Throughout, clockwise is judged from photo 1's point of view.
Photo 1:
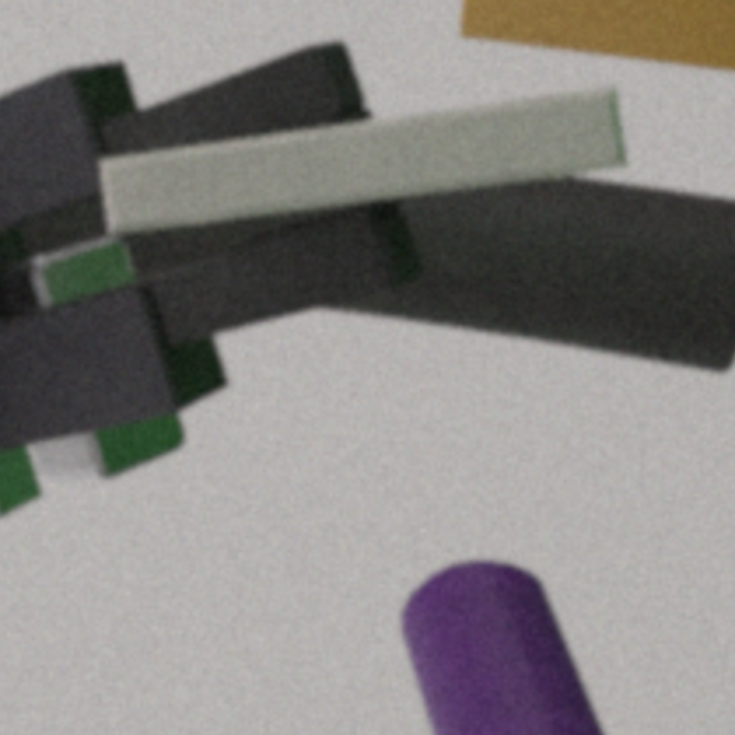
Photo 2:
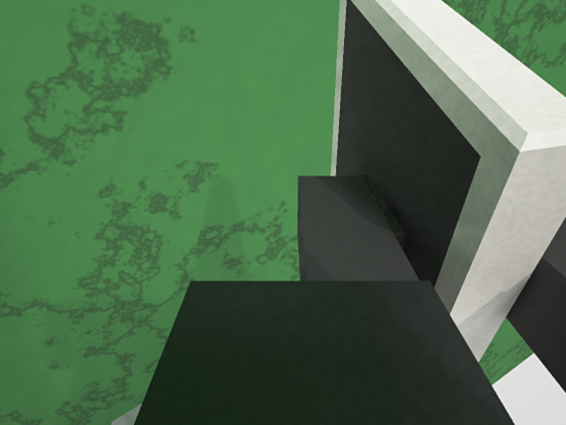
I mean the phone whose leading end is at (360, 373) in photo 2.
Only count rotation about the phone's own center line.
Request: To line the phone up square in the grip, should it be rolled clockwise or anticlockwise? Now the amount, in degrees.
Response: 10.1 degrees anticlockwise
